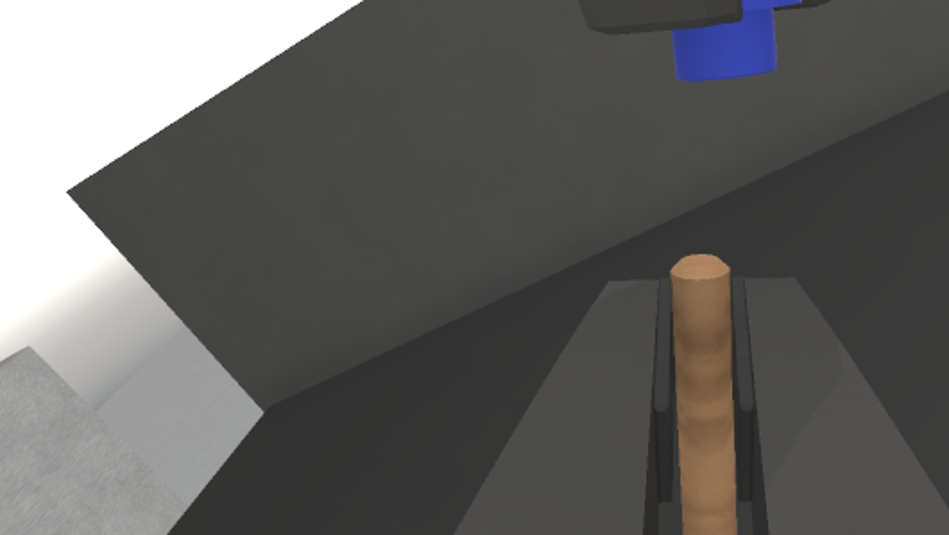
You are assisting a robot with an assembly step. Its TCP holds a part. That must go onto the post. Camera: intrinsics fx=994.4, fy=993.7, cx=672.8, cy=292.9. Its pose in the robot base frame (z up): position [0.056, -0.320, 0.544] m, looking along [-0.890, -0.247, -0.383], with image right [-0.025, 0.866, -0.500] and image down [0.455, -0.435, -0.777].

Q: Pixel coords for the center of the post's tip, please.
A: x=699, y=260

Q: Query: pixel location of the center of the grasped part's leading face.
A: x=726, y=74

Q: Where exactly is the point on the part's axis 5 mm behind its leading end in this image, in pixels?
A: x=723, y=35

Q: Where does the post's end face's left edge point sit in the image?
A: x=680, y=260

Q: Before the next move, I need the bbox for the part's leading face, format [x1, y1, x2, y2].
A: [676, 67, 777, 81]

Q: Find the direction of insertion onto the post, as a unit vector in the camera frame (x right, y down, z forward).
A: [0.04, 0.94, 0.34]

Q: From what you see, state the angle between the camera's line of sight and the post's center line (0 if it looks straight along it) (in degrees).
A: 72 degrees

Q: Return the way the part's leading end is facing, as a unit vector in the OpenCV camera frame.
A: [0.11, 0.95, 0.30]

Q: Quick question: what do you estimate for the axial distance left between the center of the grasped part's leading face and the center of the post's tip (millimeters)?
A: 25.8 mm

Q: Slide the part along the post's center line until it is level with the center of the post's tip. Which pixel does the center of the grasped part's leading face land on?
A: x=731, y=260

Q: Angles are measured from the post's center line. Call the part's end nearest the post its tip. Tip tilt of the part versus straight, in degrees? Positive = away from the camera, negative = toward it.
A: -2°

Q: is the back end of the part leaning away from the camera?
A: yes

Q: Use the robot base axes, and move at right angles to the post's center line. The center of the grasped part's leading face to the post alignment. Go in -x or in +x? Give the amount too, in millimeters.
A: -x, 0.5 mm

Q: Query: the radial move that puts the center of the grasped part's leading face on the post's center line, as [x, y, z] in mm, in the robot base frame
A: [-0.5, -4.0, 2.0]

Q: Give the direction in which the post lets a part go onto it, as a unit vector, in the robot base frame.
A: [0.13, -0.45, -0.88]

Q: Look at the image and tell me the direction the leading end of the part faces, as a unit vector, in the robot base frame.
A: [0.16, -0.39, -0.91]
